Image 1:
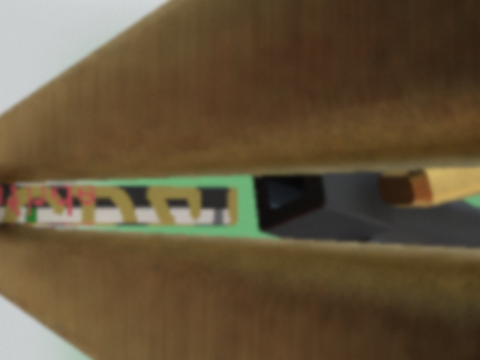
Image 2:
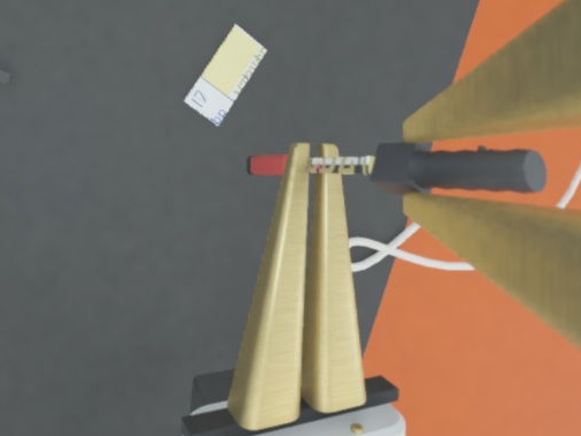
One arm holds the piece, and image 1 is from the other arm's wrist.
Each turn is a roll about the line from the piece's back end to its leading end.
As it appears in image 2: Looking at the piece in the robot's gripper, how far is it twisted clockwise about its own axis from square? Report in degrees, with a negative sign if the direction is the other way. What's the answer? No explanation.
22

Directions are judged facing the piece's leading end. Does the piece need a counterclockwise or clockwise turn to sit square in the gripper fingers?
clockwise

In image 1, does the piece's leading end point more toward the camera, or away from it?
toward

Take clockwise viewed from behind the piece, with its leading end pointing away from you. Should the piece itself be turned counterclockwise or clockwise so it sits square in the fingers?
counterclockwise

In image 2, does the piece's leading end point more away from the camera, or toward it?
away

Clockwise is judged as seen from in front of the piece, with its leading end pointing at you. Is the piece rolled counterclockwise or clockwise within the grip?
counterclockwise
